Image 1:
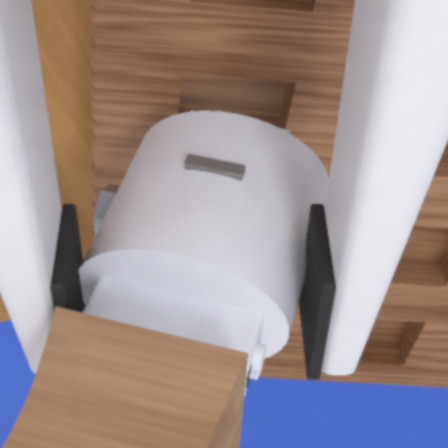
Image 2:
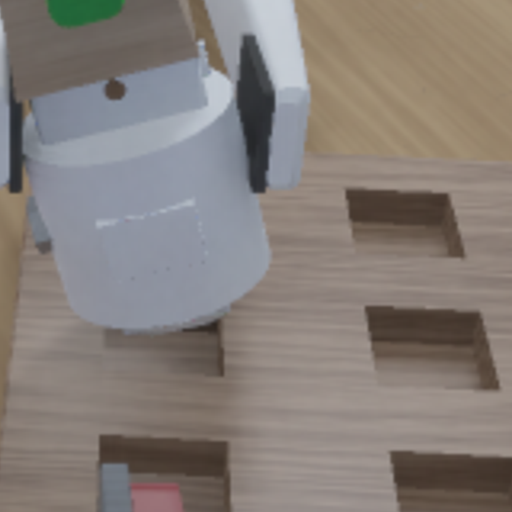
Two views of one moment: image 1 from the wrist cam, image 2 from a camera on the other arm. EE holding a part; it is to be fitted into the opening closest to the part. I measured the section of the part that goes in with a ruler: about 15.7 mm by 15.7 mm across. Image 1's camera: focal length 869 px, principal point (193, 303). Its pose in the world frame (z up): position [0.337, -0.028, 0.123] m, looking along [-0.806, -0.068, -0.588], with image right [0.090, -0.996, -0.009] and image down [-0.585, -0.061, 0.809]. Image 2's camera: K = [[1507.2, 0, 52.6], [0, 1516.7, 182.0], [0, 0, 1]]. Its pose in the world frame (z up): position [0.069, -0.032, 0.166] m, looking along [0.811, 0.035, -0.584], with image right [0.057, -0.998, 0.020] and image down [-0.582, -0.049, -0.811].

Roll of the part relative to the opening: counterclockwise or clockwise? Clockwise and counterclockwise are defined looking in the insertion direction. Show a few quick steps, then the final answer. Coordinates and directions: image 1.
Across its leading end, its midline runs from (220, 136) to (269, 146)
Matched to the opening, that would run from (220, 134) to (269, 148)
So it's rolled about 5° counterclockwise
=> Counterclockwise
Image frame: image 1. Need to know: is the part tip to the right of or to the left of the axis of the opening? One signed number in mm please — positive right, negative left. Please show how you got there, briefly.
Leading end at (244, 141), opening at (232, 121)
Gap along the axis ≈ 4.3 mm
Pushed straight in, it lands at (244, 123)
Its miss has a component of 12.1 px right
Scale that way ≈ 6.12 px/mm
Offset = 12.1 / 6.12 = 2.0 mm
=> +2.0
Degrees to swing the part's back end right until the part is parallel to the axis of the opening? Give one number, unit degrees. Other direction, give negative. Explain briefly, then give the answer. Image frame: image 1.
Leading end at (244, 141)
50 mm back along its center line: (147, 395)
If it were straight, that would be at (255, 416)
The difference has a component of 106.7 px left
At about 7.88 px/mm, that's 106.7 / 7.88 = 13.5 mm
Its back end leans asin(13.5 / 50) = 16° that way, so its leading end points right
=> +16
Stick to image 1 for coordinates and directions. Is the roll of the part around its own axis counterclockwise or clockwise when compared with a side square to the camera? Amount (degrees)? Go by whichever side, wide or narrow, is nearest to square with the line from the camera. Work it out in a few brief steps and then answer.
Across its leading end, its midline runs from (220, 136) to (269, 146)
Square to the camera, that would run from (221, 132) to (268, 150)
So it's rolled about 13° counterclockwise
=> 13 deg counterclockwise
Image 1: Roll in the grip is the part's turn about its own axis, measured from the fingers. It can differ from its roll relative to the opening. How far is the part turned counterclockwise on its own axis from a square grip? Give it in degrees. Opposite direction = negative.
0
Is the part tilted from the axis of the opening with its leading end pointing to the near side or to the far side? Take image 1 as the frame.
Far side
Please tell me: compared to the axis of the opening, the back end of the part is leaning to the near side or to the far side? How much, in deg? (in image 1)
3 deg to the near side
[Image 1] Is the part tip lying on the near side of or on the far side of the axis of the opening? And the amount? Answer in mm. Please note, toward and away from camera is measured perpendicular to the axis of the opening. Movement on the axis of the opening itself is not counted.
0.4 mm to the far side
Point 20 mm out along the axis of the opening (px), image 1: (234, 213)
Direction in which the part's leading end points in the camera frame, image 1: [0.28, -0.75, 0.59]
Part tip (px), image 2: (178, 311)
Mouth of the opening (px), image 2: (163, 332)
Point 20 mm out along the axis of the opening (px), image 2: (172, 227)
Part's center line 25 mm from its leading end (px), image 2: (140, 176)
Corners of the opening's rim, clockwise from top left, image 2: (105, 291), (220, 297), (224, 377), (102, 370)
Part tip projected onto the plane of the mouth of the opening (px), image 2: (176, 333)
